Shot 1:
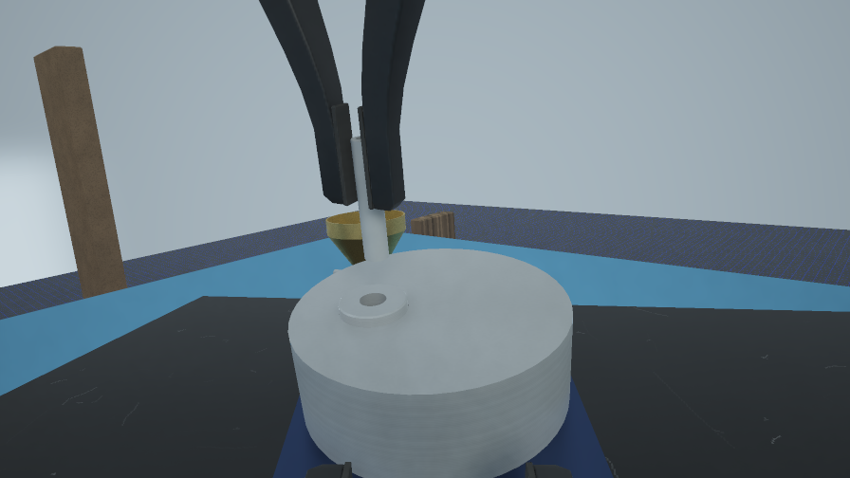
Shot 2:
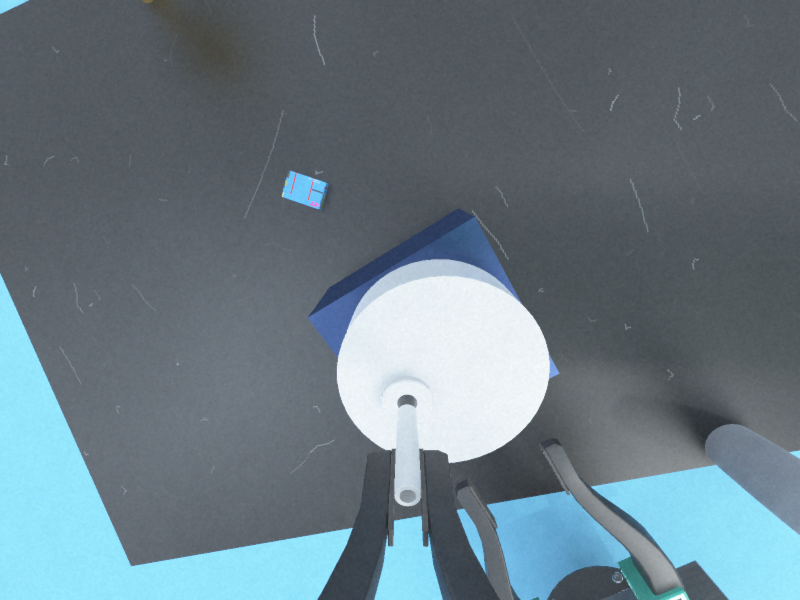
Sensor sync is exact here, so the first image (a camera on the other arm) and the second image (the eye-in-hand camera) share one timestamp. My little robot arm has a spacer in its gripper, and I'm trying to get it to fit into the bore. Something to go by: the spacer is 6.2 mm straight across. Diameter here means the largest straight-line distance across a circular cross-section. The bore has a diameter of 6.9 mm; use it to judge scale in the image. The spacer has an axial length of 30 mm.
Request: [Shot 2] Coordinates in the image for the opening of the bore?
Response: (407, 403)

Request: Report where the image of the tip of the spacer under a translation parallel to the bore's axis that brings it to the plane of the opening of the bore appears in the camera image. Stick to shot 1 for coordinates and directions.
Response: (380, 293)

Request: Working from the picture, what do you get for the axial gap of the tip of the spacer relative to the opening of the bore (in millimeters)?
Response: 10 mm

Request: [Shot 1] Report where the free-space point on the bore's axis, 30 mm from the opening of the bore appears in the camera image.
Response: (359, 186)

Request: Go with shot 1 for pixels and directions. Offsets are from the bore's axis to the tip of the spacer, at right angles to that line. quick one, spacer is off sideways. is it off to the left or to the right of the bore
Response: to the right

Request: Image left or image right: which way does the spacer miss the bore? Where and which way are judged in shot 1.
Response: Image right

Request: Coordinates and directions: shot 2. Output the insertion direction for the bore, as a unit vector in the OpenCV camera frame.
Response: [0.01, -0.32, 0.95]

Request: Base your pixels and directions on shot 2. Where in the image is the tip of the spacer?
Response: (407, 413)

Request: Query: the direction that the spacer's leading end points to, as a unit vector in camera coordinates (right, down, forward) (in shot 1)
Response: [0.07, 0.92, 0.38]

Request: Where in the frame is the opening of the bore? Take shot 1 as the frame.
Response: (372, 299)

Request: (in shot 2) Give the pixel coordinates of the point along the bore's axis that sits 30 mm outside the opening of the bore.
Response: (407, 472)

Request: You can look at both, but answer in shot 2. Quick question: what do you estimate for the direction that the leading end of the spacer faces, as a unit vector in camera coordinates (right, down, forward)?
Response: [0.01, -0.32, 0.95]

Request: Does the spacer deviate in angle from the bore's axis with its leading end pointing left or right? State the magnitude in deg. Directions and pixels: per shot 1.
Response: 0°

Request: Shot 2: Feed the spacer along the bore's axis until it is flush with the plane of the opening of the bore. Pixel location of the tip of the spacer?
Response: (406, 393)

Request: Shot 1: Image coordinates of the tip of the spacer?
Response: (376, 256)

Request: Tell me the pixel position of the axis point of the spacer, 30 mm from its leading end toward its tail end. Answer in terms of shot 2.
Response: (407, 495)

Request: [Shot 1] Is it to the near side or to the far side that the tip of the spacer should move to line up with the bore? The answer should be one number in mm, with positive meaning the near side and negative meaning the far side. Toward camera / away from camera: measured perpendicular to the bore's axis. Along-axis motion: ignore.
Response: +3

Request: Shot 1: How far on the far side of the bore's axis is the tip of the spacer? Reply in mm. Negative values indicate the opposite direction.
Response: +3

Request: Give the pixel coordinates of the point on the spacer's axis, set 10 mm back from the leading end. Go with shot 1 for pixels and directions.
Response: (372, 219)

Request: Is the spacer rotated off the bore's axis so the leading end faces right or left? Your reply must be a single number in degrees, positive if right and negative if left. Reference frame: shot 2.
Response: 0
